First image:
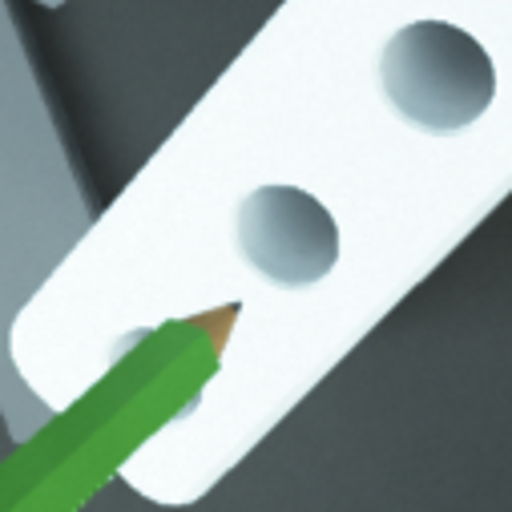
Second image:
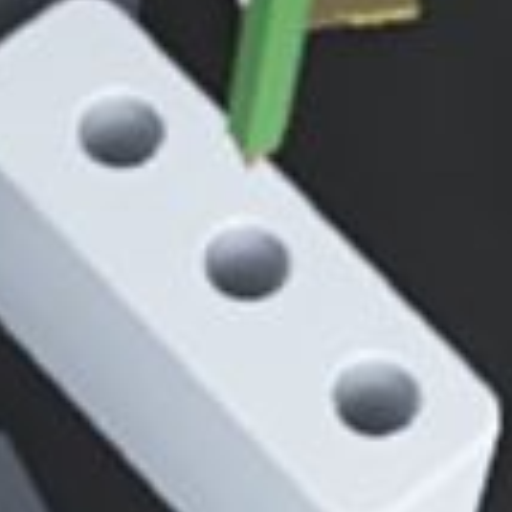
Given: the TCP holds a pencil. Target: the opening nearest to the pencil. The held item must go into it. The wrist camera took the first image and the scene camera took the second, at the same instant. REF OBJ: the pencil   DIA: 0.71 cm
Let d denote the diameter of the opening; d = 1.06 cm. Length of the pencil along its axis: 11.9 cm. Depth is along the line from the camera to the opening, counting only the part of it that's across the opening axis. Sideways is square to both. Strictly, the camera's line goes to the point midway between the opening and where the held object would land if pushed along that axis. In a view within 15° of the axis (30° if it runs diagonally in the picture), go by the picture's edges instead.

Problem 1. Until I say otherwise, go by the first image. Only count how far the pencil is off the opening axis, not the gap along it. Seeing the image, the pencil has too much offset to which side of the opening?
The right

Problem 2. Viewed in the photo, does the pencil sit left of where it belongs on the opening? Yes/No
No

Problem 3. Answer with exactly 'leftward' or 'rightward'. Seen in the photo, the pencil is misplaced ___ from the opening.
rightward

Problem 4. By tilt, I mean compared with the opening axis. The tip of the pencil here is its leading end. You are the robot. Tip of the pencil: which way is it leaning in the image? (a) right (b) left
a

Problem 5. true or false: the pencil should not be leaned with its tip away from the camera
false

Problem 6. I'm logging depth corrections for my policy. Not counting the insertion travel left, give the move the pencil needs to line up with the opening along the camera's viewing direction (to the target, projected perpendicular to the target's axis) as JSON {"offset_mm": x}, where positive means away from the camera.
{"offset_mm": 3}

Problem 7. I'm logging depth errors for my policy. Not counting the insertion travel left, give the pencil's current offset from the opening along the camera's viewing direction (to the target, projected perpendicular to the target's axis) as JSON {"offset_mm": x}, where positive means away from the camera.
{"offset_mm": -3}

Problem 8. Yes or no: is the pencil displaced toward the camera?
Yes
